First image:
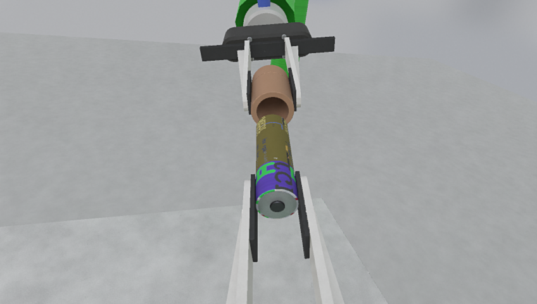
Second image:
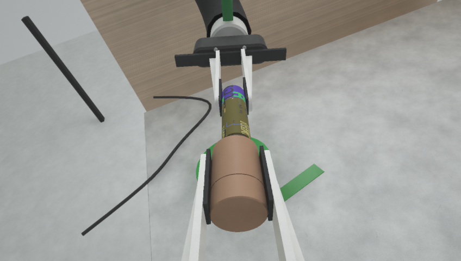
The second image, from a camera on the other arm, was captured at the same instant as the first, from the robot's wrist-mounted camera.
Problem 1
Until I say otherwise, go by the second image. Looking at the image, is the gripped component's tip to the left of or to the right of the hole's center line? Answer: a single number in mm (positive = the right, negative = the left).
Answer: +1.3
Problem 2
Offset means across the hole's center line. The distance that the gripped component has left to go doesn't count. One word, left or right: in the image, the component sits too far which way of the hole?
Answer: right
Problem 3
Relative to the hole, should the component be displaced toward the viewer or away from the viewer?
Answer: Toward the viewer
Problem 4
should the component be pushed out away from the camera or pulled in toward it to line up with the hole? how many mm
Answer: pulled in toward the camera, 4.6 mm
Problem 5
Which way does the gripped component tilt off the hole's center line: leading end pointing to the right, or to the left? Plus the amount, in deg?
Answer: 0°
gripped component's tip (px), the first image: x=271, y=127
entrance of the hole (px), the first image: x=272, y=111
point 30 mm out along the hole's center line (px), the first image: x=274, y=135
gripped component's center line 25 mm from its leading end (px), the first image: x=273, y=150
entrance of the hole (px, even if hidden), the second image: x=235, y=152
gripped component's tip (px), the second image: x=236, y=144
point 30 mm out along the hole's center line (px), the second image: x=233, y=125
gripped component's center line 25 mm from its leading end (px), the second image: x=235, y=123
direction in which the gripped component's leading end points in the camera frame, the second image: [0.03, 0.60, -0.80]
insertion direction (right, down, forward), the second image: [0.03, 0.60, -0.80]
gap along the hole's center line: 13.5 mm
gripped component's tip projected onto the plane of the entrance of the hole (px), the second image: x=237, y=157
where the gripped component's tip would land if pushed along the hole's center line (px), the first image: x=271, y=117
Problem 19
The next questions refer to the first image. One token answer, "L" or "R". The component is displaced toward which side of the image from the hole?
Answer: L
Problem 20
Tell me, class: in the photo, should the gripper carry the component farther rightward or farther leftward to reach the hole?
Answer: It should carry it farther rightward.
